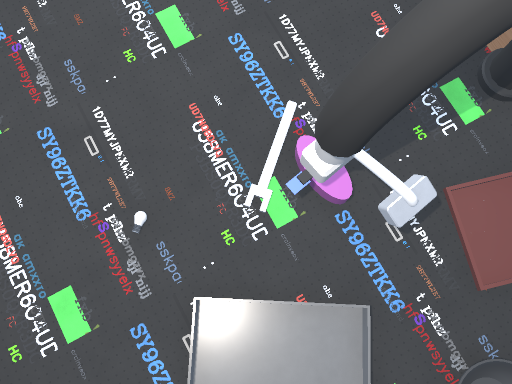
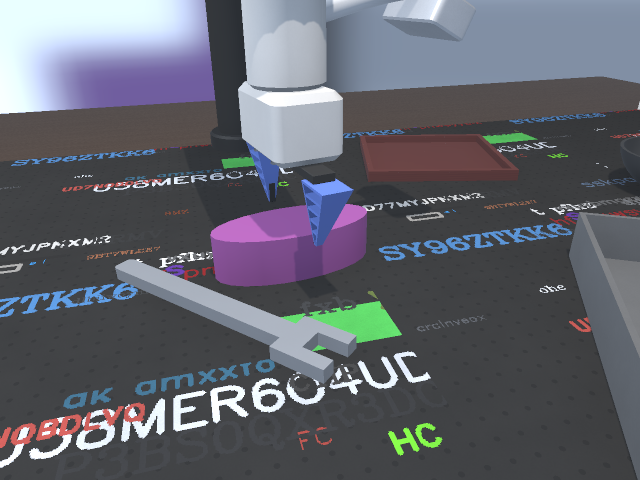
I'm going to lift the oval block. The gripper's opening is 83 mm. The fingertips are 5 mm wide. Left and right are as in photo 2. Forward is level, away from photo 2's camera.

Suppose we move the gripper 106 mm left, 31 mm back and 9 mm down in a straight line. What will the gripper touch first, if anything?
Nothing
